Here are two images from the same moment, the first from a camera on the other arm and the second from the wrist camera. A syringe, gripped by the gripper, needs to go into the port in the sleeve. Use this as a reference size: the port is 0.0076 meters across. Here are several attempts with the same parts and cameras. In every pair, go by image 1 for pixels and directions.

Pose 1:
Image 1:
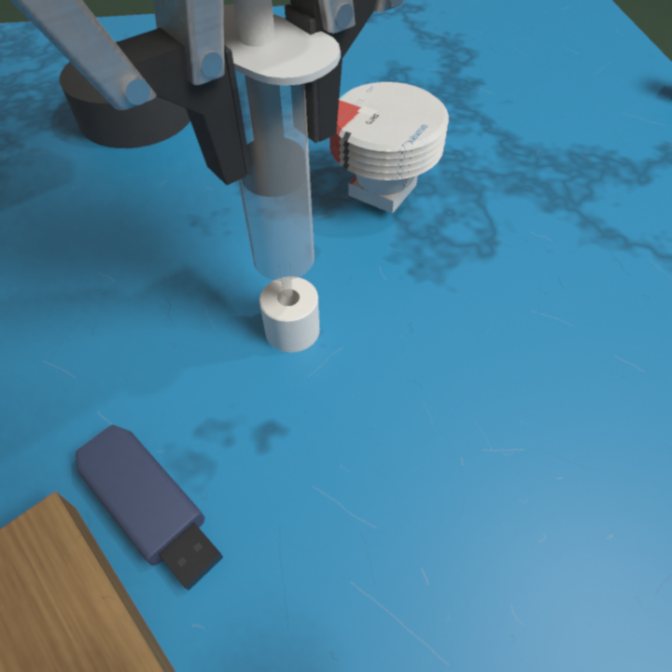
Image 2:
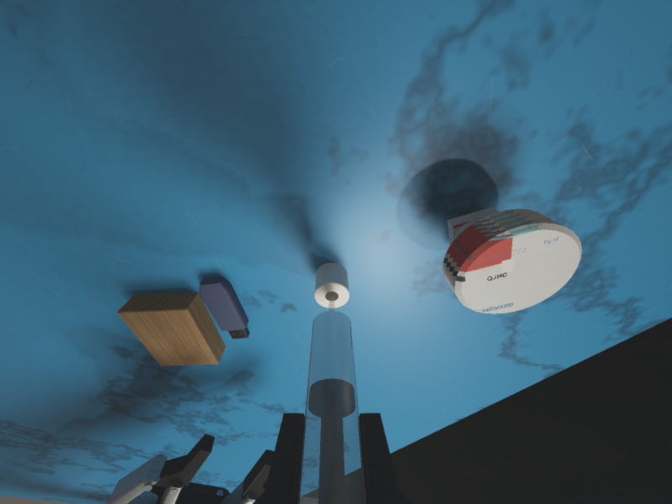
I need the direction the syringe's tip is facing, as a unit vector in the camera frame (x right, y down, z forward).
[0.01, 0.59, 0.81]

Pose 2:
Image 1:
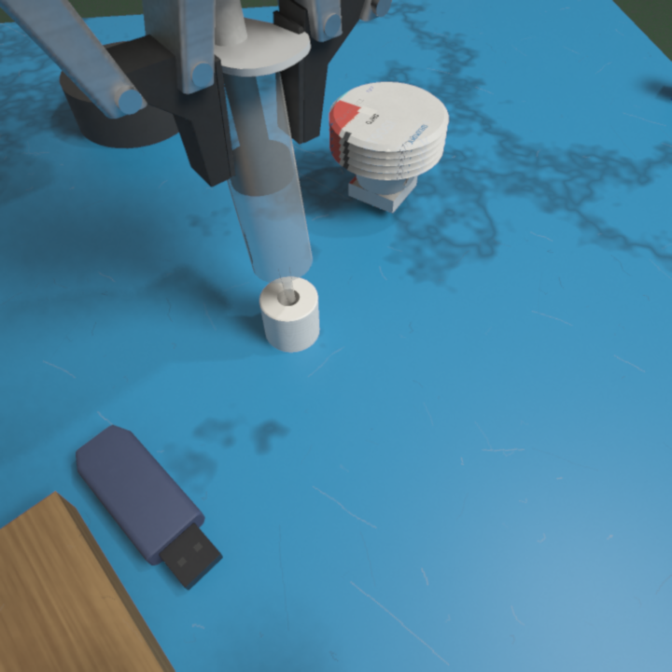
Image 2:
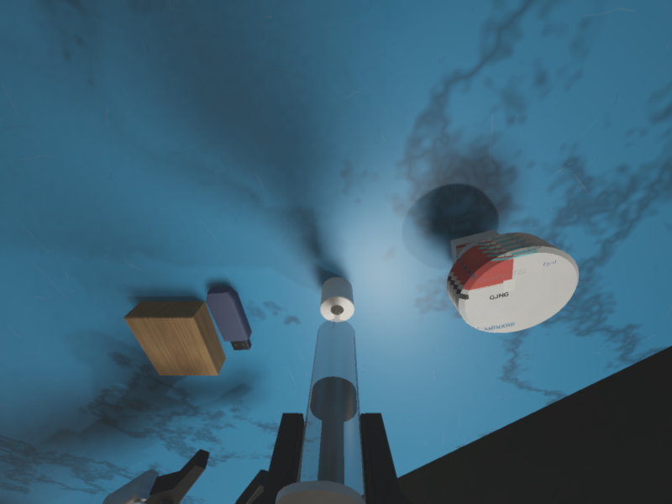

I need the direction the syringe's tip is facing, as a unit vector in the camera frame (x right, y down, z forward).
[0.10, 0.64, 0.77]

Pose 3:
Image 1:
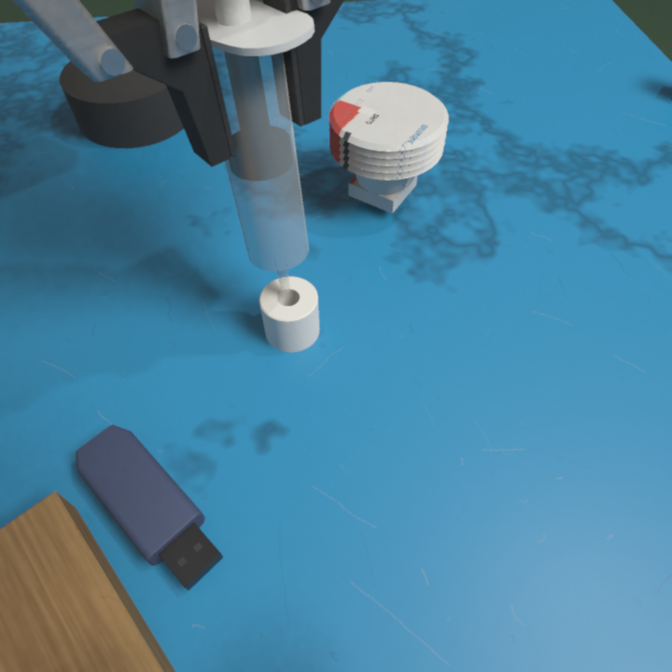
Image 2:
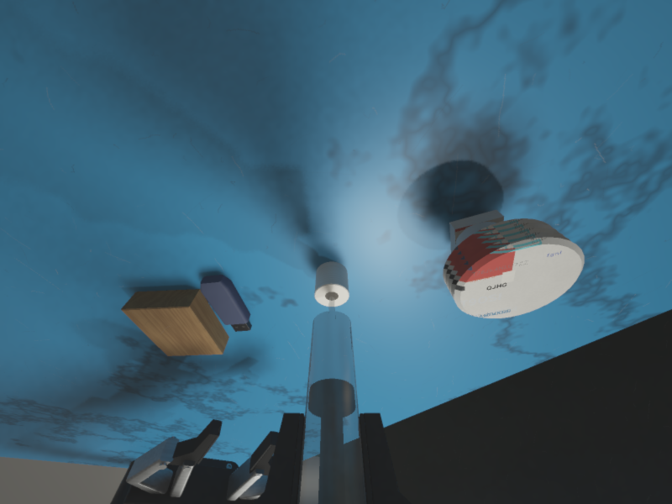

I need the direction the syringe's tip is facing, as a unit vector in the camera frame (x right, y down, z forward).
[0.06, 0.64, 0.76]
